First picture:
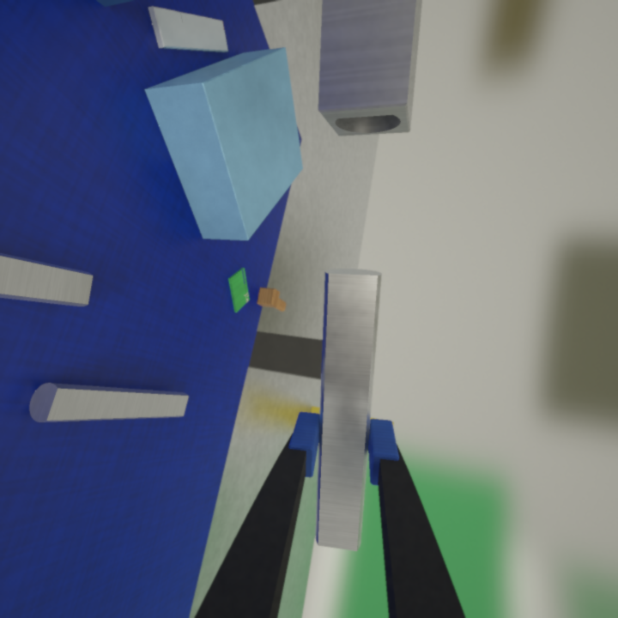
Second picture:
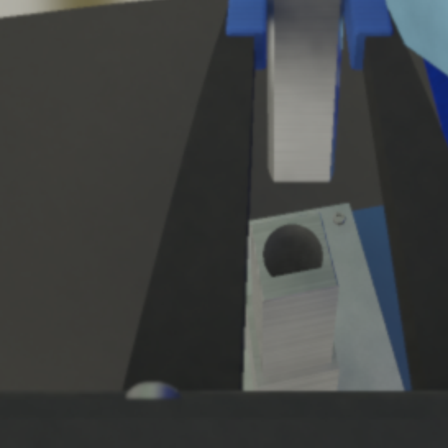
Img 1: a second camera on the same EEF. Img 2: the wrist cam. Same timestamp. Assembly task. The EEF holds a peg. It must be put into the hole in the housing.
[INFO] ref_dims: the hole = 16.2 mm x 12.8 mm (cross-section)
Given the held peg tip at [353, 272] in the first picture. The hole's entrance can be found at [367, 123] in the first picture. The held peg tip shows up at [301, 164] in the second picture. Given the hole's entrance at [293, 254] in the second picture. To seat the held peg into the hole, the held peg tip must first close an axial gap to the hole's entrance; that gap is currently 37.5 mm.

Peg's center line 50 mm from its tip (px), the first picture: [344, 431]
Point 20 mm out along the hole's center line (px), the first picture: [361, 206]
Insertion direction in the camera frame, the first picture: [0.04, -0.98, -0.21]
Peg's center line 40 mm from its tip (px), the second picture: [304, 38]
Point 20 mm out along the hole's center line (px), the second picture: [294, 210]
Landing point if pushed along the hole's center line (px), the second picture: [297, 251]
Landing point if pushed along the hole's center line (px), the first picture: [362, 124]
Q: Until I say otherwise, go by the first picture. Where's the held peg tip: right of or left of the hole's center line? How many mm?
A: Left, 1.2 mm
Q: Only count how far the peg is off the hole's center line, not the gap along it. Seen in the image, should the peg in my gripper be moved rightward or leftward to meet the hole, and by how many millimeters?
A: Rightward, 1.2 mm
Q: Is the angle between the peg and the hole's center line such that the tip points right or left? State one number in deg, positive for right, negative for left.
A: 0
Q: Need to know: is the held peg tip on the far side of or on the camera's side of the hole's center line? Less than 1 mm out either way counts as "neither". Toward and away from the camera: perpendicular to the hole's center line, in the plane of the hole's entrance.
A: neither
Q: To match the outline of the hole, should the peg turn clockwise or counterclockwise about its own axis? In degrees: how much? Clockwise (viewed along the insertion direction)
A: Counterclockwise, 11°
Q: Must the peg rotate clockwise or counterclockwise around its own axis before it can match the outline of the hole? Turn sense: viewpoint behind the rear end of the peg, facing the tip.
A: Counterclockwise
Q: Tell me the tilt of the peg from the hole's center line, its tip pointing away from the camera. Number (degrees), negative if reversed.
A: -2
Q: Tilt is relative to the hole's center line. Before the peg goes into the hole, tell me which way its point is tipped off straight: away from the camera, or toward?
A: Toward
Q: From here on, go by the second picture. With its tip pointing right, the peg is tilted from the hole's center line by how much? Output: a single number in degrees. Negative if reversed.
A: 1
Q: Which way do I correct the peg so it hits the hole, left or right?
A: left
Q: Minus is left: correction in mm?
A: -1.1 mm
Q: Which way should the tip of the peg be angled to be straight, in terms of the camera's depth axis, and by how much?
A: Away from the camera, 2°
